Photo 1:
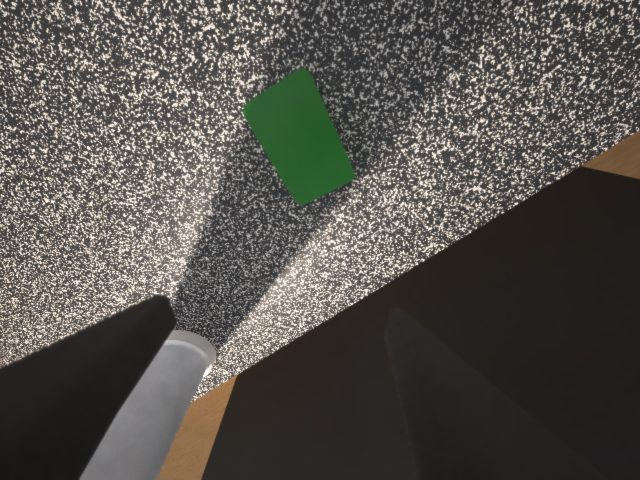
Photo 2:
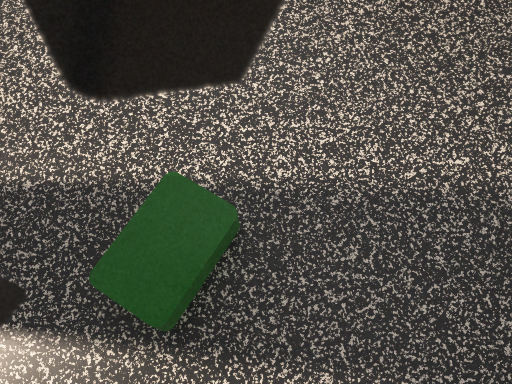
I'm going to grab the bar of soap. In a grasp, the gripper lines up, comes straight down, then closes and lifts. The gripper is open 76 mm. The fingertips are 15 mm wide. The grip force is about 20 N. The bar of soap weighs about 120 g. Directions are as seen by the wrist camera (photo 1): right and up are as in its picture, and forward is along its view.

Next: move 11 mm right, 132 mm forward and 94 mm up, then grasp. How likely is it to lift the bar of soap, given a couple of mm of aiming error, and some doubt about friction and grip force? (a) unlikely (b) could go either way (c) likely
b

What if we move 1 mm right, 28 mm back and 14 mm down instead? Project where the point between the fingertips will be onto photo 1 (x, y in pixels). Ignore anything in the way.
(265, 410)

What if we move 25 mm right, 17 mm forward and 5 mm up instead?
(344, 291)
